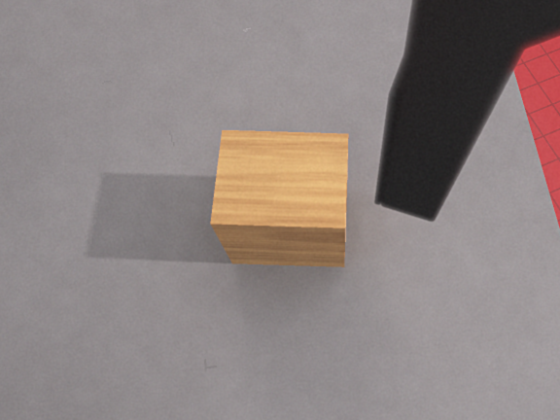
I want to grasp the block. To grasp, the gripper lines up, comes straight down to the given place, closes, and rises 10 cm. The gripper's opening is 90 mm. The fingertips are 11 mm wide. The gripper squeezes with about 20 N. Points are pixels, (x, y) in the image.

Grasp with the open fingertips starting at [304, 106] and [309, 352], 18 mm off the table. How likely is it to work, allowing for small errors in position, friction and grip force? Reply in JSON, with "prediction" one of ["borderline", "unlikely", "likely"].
{"prediction": "likely"}
